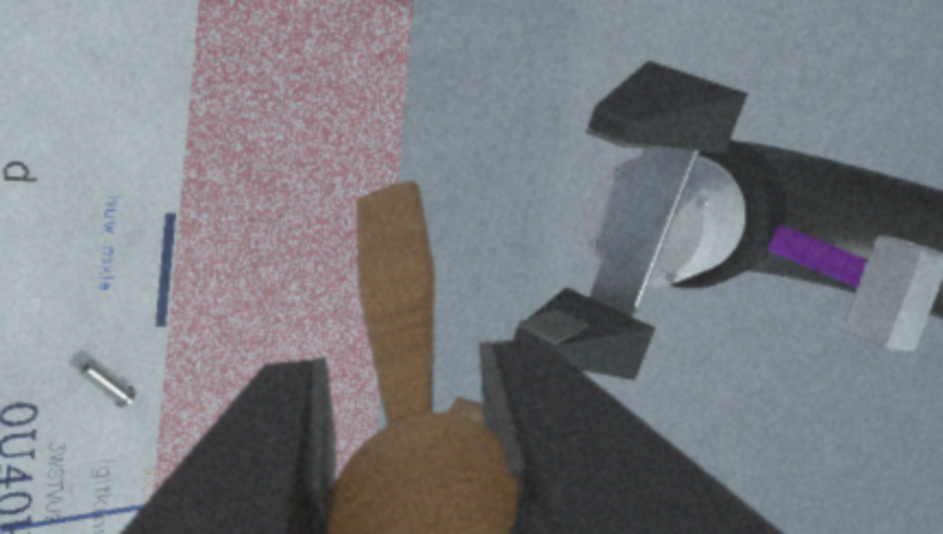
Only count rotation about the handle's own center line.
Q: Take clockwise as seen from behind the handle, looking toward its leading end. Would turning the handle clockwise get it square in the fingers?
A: Yes
